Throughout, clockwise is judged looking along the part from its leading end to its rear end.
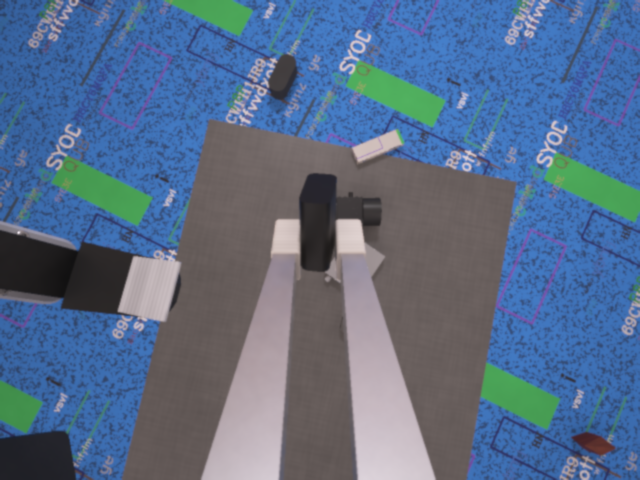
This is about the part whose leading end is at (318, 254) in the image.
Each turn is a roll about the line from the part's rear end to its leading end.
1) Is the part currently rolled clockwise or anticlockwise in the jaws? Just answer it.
Anticlockwise

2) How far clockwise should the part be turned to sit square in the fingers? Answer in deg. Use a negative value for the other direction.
9
